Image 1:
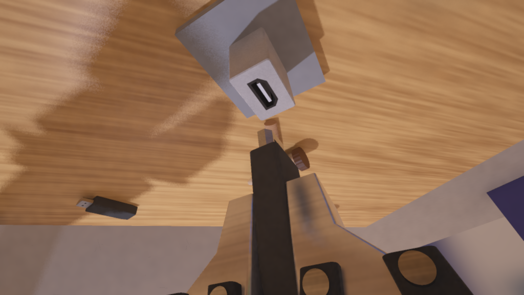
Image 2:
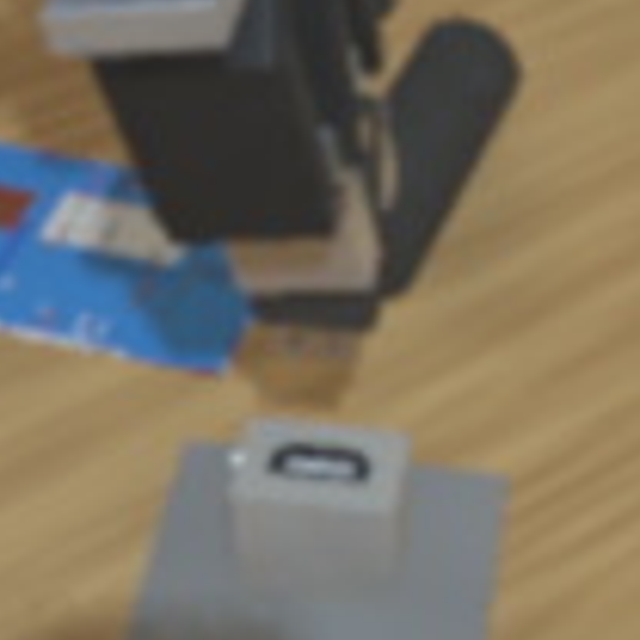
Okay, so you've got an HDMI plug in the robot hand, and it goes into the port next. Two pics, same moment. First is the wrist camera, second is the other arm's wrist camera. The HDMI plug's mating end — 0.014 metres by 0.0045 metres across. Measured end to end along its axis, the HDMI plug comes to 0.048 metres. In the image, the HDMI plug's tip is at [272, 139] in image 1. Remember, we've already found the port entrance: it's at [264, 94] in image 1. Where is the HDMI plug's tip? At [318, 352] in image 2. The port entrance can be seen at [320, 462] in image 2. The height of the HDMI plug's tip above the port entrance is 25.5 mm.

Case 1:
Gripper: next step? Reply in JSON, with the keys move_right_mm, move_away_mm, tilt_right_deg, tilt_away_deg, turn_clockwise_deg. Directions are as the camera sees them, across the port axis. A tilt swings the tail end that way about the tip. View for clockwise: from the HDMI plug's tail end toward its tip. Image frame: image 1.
{"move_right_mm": 0.0, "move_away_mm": 0.0, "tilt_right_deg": 0, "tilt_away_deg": 0, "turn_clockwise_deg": 0}
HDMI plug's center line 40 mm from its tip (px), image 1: [291, 261]
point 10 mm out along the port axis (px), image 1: [267, 110]
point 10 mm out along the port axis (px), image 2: [319, 420]
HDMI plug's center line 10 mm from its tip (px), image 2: [317, 305]
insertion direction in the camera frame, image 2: [-0.05, 0.70, 0.71]
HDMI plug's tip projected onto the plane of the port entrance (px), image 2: [320, 462]
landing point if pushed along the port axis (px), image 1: [264, 94]
